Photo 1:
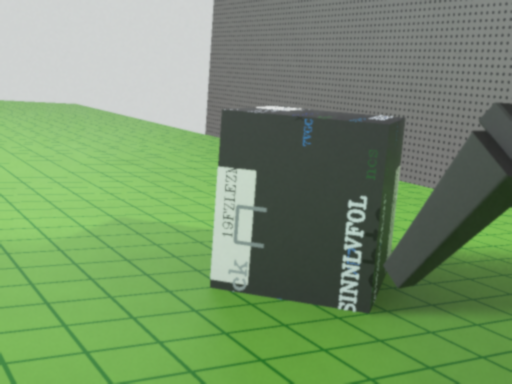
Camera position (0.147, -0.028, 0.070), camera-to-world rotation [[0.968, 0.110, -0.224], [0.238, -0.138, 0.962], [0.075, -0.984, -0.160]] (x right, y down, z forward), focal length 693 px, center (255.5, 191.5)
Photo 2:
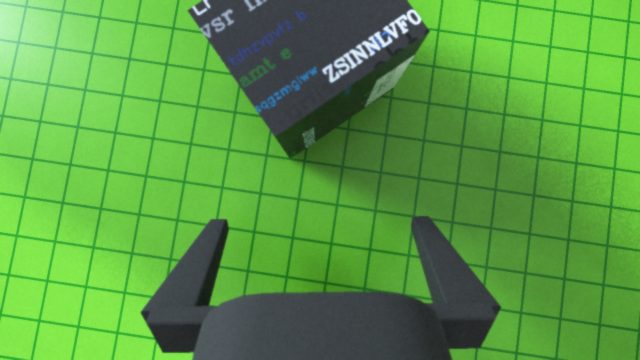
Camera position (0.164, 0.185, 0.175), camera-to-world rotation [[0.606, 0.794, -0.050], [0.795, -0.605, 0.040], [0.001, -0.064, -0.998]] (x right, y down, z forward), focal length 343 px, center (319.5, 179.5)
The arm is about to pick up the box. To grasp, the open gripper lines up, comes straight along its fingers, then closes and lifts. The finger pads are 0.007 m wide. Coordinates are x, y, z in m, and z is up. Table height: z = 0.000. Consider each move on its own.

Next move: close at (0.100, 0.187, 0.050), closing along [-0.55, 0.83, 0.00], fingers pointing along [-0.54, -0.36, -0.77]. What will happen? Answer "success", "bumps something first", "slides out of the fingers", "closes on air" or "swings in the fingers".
bumps something first

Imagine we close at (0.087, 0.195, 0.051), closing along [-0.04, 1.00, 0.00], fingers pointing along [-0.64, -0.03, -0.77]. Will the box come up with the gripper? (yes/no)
no
